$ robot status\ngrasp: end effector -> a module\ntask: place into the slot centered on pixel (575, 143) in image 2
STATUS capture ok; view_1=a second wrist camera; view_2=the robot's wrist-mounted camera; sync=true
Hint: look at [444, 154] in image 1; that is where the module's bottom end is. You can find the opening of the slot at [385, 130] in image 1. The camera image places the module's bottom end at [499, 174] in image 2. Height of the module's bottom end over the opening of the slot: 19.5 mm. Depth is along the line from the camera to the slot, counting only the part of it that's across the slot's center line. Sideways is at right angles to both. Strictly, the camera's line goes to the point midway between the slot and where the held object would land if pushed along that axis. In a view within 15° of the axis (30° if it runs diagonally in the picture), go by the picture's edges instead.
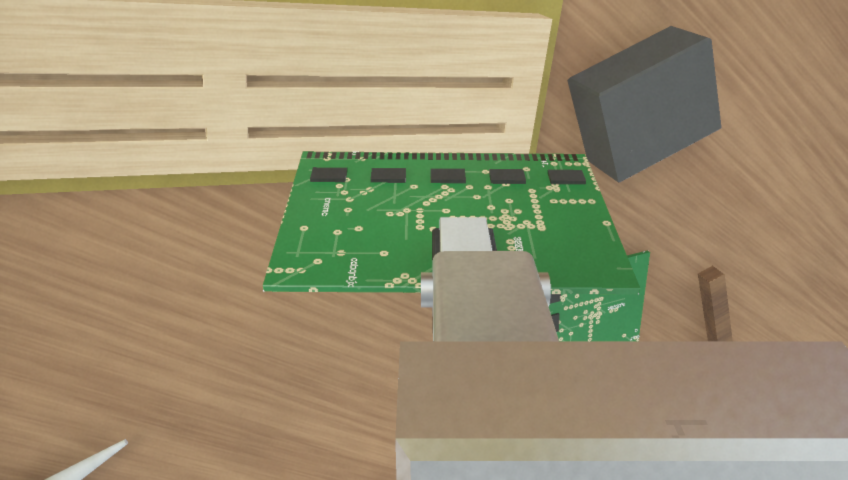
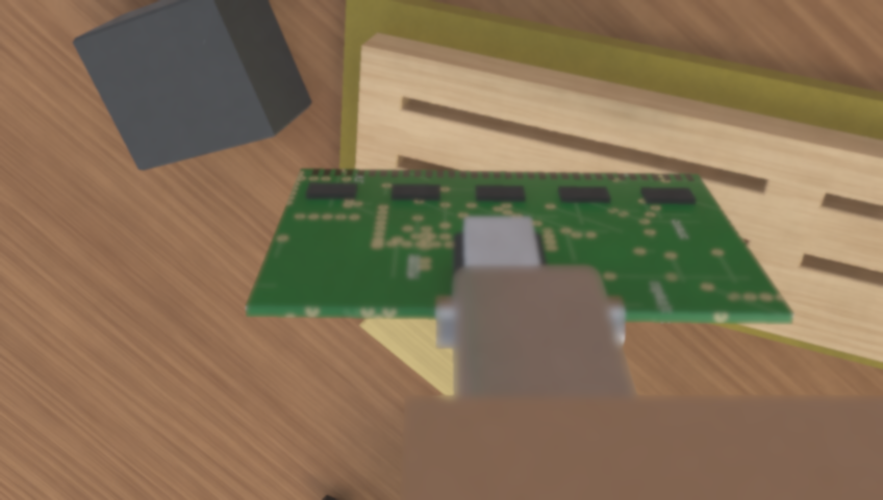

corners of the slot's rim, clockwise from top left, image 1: [249, 127], [505, 123], [503, 133], [249, 138]
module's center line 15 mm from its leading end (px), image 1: [445, 185]
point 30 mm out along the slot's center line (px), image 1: [420, 172]
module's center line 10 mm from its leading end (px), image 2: [502, 195]
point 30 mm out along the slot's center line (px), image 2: [538, 214]
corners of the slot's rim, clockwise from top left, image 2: [403, 96], [766, 179], [762, 193], [402, 110]
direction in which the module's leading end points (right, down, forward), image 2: [0.00, -0.41, 0.91]
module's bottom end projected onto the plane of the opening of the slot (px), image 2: [526, 132]
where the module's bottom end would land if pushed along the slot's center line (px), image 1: [419, 129]
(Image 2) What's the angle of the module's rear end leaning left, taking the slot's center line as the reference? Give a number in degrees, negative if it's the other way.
-14
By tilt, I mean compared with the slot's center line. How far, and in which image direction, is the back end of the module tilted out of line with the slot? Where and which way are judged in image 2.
14° to the right
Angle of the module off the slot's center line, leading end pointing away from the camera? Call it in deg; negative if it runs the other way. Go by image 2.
14
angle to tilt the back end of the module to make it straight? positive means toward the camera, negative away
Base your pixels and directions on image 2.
-14°
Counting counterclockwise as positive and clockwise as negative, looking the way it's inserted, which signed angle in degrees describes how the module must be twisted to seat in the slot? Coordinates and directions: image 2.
-6°
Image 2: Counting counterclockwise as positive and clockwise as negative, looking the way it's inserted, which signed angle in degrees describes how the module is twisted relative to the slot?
6°
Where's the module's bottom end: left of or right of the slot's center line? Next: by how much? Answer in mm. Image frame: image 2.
9 mm left
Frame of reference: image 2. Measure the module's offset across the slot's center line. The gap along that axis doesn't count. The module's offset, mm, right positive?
-9 mm
